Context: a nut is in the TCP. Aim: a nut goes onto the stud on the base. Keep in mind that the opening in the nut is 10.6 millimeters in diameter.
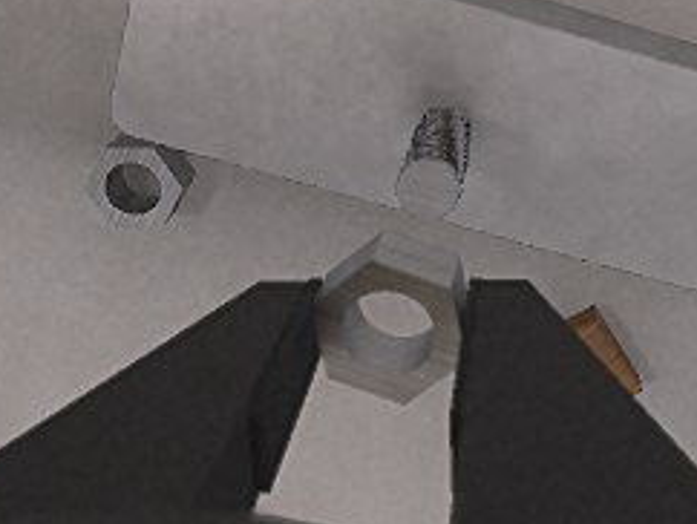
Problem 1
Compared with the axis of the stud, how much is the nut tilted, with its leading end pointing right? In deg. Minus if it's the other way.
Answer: 2
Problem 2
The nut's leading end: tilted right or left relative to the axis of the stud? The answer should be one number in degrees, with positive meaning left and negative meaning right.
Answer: -2
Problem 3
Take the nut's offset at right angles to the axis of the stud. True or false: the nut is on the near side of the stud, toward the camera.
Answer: False
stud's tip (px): (428, 190)
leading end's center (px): (401, 297)
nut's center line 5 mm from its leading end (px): (393, 318)
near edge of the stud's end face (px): (436, 160)
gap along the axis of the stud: 30.3 mm
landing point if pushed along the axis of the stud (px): (429, 199)
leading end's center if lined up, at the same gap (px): (400, 286)
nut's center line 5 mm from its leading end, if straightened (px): (395, 318)
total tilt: 3°
